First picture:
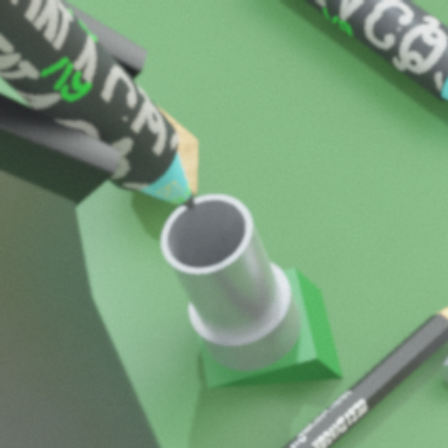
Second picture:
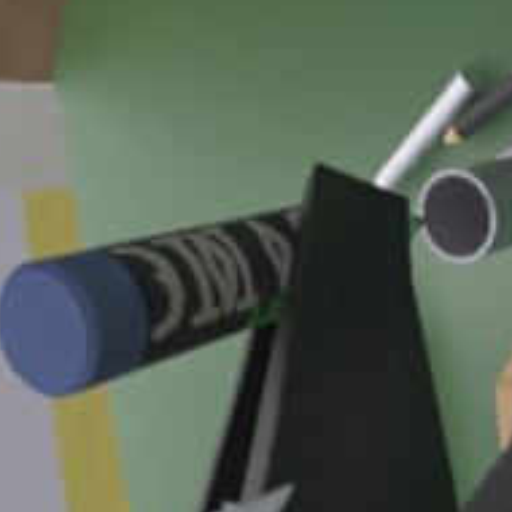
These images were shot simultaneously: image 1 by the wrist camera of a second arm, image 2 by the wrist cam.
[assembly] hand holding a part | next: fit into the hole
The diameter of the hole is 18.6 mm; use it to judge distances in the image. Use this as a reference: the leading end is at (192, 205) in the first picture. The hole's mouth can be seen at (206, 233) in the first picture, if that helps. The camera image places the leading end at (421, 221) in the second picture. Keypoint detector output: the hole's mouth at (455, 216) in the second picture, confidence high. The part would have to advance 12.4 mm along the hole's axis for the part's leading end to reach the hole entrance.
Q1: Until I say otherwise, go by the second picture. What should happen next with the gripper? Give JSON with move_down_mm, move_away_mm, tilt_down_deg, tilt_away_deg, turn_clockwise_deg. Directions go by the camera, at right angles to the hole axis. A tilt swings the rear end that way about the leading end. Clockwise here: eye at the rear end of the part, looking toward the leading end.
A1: {"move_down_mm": 0.9, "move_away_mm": 0.4, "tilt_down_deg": -1, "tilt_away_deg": 11, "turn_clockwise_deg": 0}
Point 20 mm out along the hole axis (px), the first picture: (181, 182)
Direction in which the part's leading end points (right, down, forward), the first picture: [0.52, 0.31, 0.79]
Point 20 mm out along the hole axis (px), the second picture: (398, 232)
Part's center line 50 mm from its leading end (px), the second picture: (285, 260)
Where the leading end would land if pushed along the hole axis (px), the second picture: (456, 212)
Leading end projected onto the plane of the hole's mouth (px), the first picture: (207, 236)

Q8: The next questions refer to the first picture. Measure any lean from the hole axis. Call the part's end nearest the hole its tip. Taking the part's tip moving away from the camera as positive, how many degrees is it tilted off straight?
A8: 3.1°

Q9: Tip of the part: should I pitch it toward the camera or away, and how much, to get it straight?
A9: Toward, 3.1°
